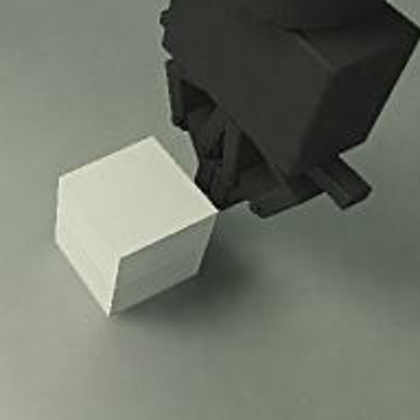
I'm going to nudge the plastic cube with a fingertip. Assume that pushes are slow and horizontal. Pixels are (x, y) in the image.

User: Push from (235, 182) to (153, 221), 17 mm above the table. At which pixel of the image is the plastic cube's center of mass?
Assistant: (130, 227)

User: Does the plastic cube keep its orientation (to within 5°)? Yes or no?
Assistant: Yes
